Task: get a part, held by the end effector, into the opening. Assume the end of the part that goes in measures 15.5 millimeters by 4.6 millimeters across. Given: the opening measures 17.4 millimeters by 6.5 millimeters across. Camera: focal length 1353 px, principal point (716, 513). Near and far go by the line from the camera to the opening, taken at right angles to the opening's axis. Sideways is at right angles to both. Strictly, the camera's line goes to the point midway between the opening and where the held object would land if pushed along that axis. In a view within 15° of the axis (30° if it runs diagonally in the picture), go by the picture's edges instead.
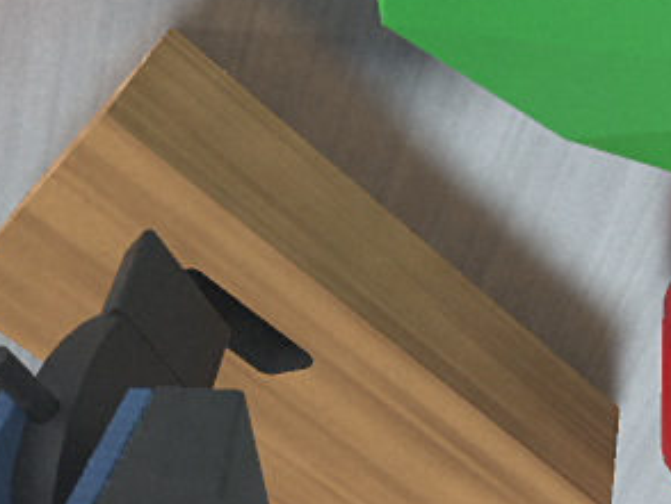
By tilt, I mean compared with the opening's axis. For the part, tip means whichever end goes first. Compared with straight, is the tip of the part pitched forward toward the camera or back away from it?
The tip is pitched forward toward the camera.
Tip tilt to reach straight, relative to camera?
10° away from the camera.
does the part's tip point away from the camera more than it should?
no
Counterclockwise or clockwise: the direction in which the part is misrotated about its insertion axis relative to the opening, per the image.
clockwise
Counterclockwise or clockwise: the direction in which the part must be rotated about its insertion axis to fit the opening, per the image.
counterclockwise
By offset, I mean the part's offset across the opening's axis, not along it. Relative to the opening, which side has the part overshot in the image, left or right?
Left
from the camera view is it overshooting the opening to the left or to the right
to the left
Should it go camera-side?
No.
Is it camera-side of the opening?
Yes.
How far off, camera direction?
8.4 mm too close to the camera.
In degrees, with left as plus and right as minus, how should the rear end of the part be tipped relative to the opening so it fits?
+6°
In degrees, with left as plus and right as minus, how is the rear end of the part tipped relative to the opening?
-6°
